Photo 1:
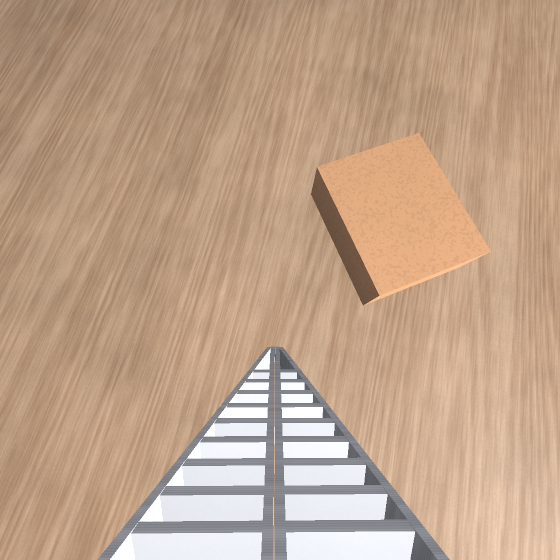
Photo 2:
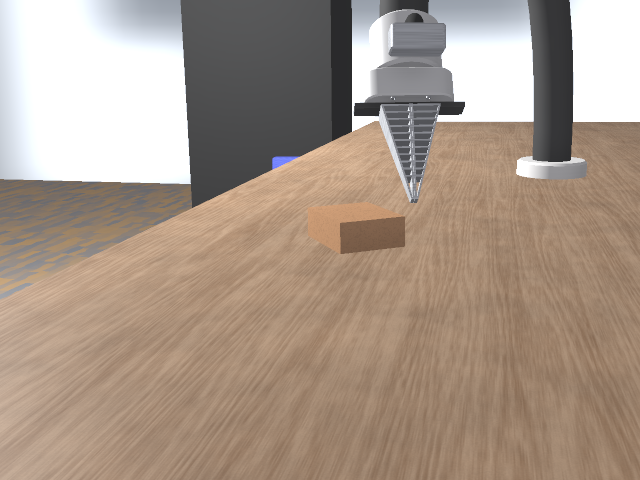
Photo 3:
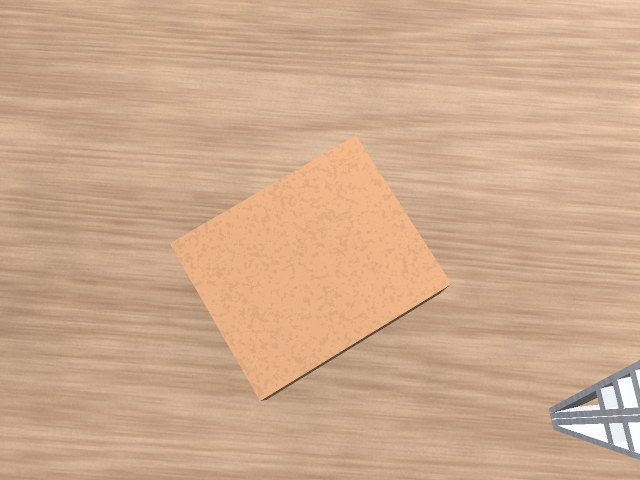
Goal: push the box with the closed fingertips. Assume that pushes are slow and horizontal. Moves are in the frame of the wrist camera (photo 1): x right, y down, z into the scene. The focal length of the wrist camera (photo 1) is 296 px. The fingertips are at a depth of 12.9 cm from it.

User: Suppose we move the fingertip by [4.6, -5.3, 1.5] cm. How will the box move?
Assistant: It slides along with almost no turn.

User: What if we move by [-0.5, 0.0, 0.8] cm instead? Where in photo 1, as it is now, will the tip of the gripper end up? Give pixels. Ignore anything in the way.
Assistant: [263, 353]

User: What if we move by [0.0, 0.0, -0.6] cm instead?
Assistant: [274, 361]
